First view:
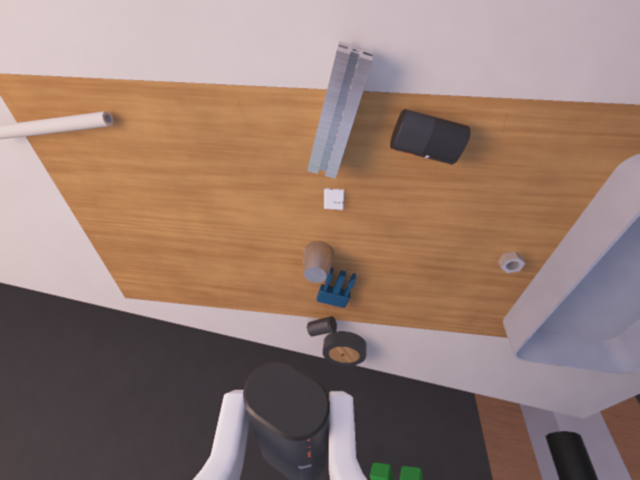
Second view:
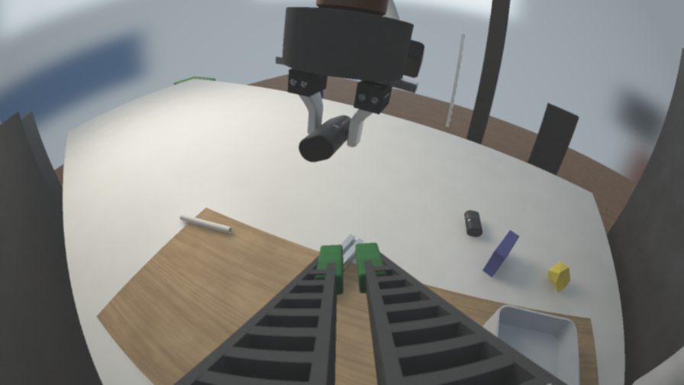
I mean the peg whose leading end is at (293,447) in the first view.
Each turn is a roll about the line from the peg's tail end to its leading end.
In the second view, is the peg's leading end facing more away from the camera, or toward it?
toward

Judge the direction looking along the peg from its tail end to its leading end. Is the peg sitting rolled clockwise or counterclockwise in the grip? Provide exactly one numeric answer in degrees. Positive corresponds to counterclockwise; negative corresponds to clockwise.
-31

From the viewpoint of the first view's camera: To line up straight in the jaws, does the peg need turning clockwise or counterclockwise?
counterclockwise

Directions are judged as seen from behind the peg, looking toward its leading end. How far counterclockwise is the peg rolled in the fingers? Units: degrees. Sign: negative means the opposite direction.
-31
